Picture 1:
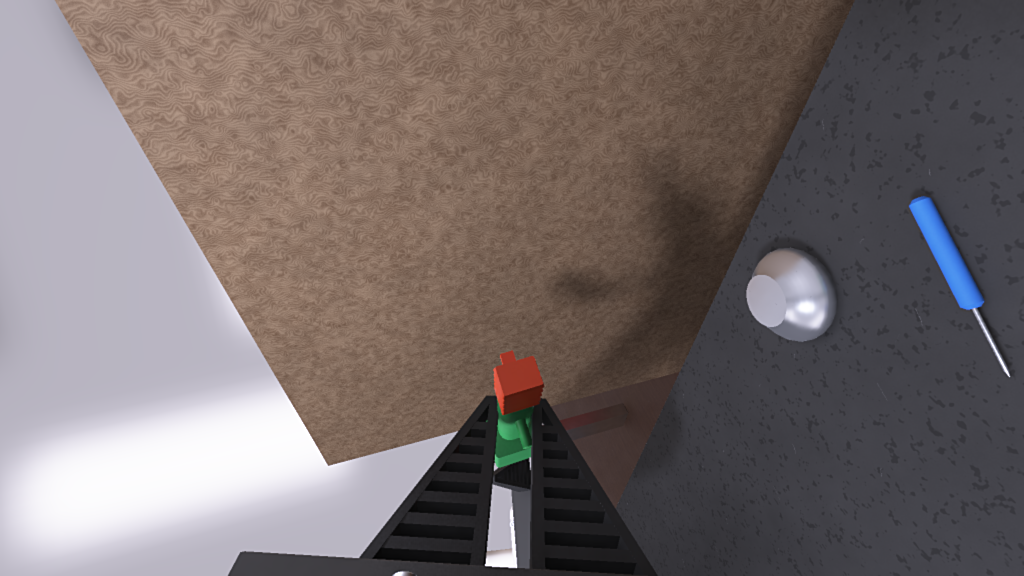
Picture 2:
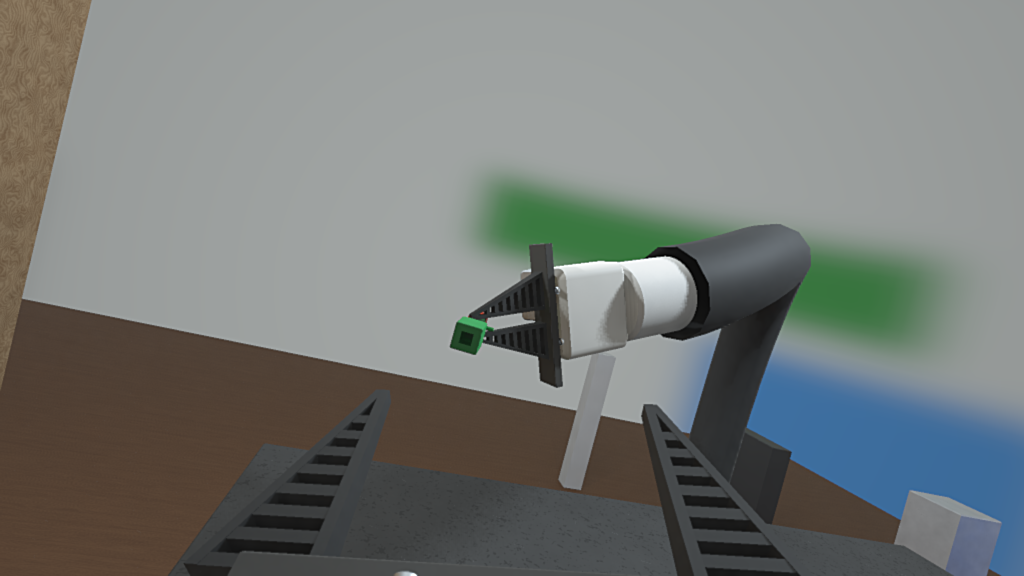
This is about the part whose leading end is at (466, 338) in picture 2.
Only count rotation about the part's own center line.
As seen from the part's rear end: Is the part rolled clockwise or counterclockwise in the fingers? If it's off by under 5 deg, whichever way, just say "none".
counterclockwise
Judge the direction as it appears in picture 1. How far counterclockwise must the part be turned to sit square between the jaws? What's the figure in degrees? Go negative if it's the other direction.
-20.7
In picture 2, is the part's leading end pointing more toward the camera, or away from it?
toward
